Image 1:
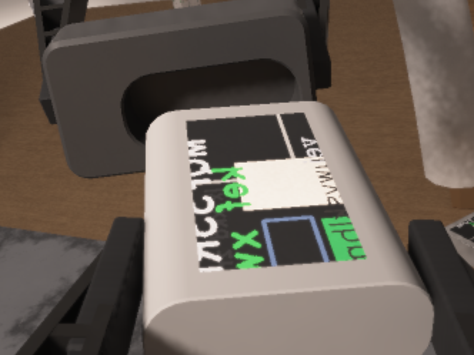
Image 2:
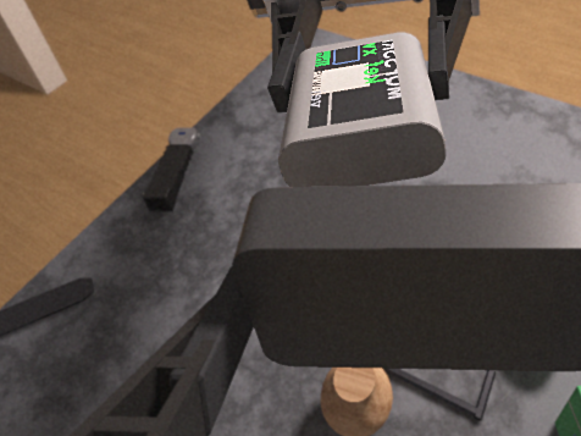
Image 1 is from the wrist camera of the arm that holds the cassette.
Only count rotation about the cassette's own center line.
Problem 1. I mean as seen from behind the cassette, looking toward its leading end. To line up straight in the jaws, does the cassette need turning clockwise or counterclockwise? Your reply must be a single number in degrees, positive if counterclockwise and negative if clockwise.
+1

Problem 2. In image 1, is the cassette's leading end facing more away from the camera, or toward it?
away
